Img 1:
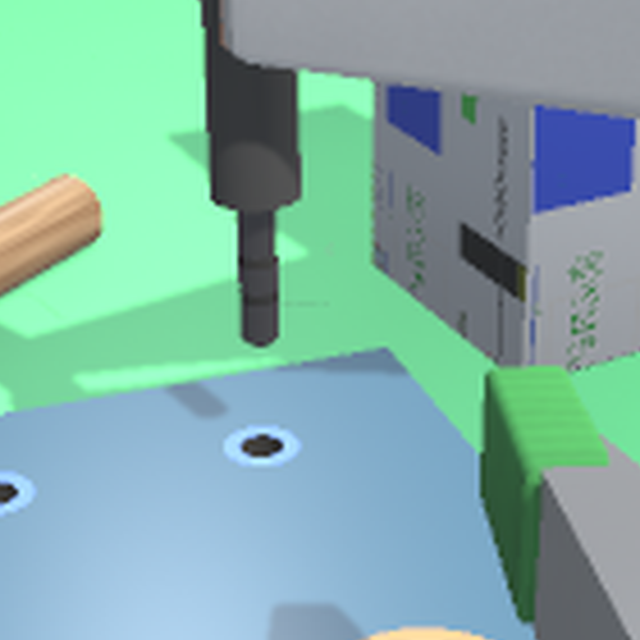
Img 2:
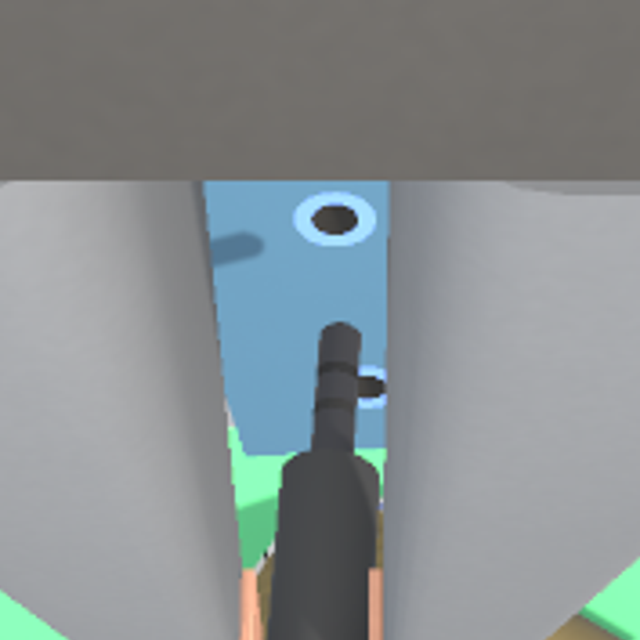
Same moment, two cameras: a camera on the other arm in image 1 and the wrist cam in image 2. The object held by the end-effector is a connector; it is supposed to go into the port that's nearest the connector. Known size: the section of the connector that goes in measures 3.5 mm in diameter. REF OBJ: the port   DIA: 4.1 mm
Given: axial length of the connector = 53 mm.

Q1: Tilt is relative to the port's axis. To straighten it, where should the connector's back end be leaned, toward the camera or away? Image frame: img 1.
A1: It should be leaned toward the camera.
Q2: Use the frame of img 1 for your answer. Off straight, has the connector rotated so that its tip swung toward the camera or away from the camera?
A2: Toward the camera
